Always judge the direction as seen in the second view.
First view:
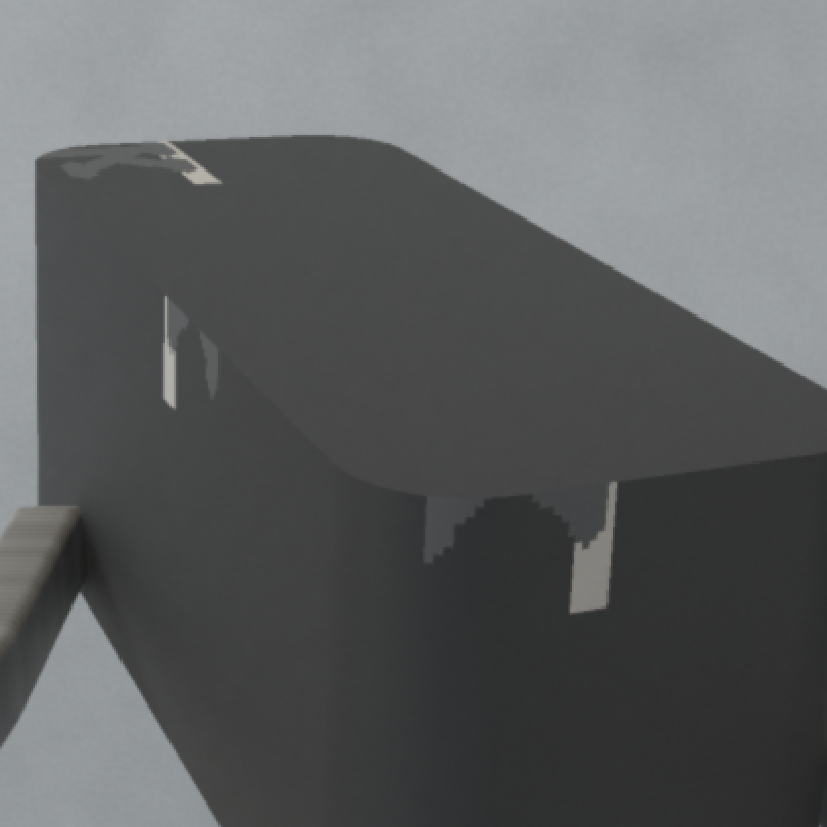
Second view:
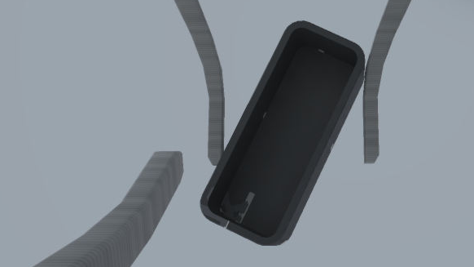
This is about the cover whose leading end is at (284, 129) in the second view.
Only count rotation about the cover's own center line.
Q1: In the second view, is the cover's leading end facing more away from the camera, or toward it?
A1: Toward
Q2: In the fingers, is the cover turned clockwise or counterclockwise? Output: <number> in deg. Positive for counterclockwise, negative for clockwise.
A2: -26
